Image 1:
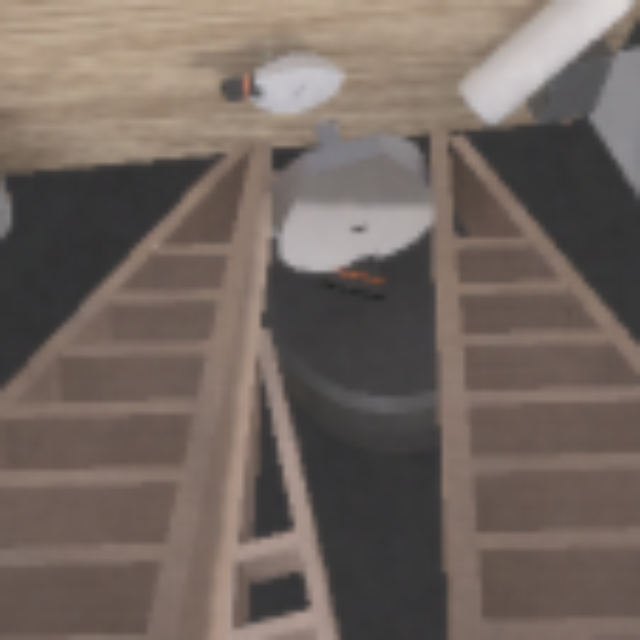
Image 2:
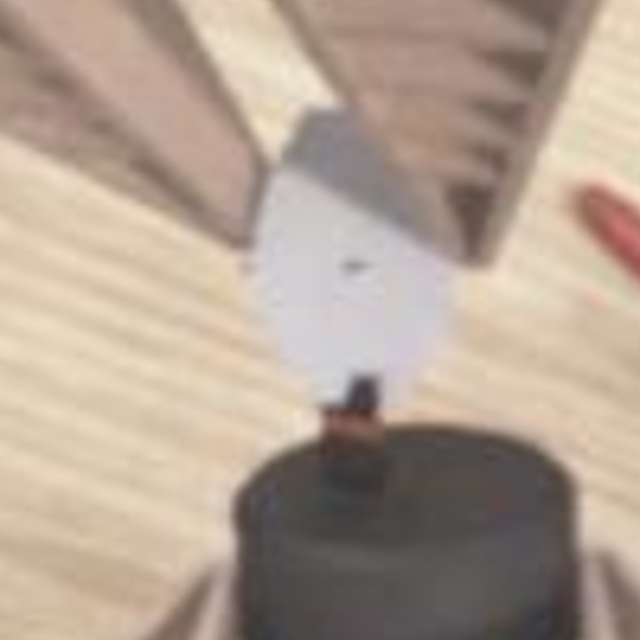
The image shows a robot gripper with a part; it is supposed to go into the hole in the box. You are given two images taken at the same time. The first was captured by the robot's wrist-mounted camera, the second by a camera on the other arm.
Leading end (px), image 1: (359, 277)
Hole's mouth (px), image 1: (358, 275)
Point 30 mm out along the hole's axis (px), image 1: (335, 156)
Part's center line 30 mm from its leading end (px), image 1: (348, 166)
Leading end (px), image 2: (361, 474)
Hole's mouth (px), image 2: (360, 475)
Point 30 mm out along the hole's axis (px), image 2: (341, 145)
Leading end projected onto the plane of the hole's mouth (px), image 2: (361, 477)
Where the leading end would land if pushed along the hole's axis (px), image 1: (359, 278)
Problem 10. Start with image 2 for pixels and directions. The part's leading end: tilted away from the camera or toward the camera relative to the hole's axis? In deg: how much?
Away, 2°
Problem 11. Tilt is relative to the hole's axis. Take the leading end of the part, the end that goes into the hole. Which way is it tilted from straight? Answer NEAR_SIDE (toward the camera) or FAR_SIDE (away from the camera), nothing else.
FAR_SIDE
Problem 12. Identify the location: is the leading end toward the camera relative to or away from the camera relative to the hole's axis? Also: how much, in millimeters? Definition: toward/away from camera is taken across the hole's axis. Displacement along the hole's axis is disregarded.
Toward, 0.4 mm
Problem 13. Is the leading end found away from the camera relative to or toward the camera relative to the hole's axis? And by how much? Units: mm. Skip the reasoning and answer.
Toward, 0.4 mm
